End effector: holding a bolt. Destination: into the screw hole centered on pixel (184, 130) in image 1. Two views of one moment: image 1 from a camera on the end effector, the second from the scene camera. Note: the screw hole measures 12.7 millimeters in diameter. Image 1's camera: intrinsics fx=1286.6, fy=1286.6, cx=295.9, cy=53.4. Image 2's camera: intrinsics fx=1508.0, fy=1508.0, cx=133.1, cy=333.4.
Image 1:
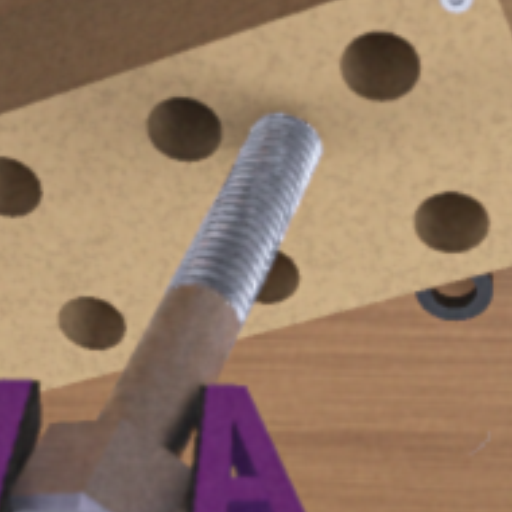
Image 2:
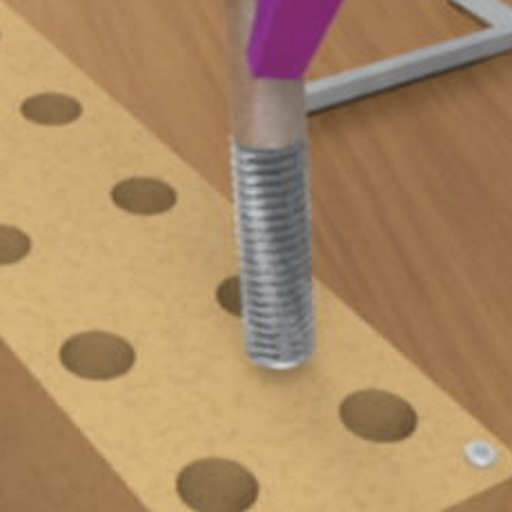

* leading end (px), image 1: (288, 139)
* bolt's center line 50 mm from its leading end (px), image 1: (171, 373)
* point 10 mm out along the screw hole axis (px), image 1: (172, 163)
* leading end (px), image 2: (280, 351)
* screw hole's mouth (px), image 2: (251, 296)
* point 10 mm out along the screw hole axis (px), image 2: (257, 251)
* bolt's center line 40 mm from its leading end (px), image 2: (268, 127)
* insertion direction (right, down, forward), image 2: [-0.05, 0.76, 0.65]
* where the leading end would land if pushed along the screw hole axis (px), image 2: (278, 361)
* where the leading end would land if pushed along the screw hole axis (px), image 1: (289, 132)

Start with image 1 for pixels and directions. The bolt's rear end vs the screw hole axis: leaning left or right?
left

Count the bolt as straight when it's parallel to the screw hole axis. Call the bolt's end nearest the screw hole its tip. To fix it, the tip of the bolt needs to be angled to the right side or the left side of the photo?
It needs to be angled to the left side.

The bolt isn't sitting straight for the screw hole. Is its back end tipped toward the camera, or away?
Away

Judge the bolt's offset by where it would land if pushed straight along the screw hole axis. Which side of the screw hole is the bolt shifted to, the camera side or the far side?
The camera side, 5.2 mm.
